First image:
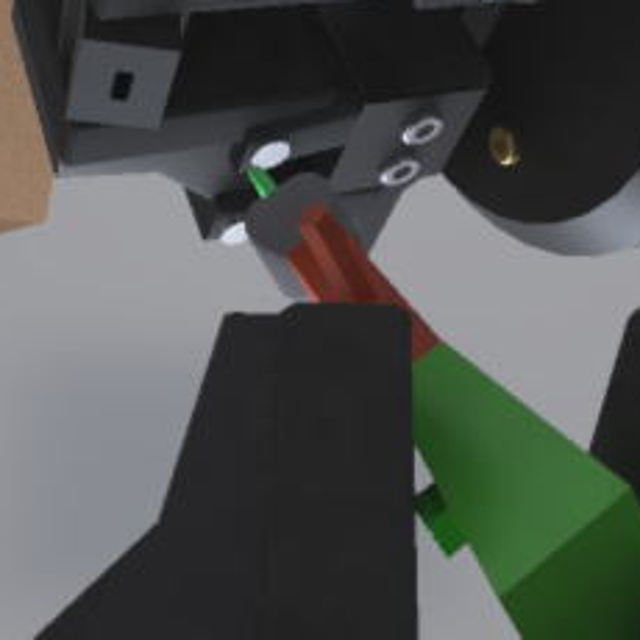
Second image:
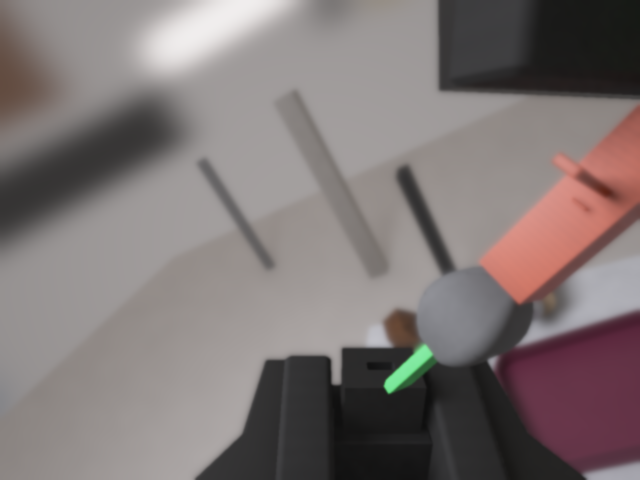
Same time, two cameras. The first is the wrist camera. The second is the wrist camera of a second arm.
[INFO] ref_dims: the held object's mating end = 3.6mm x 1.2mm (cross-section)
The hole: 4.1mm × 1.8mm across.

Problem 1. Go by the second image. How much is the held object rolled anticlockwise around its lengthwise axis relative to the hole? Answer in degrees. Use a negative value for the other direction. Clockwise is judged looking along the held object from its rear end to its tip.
+36
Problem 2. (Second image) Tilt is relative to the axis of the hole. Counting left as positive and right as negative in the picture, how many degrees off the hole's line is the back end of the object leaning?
-32°
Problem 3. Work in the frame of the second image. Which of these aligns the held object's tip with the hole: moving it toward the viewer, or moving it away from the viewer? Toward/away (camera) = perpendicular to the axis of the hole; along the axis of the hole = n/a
away
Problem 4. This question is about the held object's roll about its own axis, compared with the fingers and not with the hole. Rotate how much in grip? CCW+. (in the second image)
-27°
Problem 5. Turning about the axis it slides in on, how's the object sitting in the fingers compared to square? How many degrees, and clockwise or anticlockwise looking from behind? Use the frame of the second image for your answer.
27 degrees anticlockwise
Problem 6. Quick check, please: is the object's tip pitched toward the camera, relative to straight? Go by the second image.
No
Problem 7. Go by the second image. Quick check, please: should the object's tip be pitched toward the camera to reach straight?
Yes
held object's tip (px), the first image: [258, 178]
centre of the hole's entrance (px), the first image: [121, 86]
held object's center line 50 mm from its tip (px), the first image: [553, 550]
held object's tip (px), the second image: [393, 387]
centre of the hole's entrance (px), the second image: [380, 366]
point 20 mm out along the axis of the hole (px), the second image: [390, 241]
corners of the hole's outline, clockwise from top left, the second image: [366, 362], [393, 362], [395, 370], [367, 370]
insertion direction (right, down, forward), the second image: [0.00, 0.92, 0.38]
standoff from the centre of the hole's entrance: 8.3 mm
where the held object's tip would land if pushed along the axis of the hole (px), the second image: [388, 442]
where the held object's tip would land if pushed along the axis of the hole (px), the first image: [255, 109]
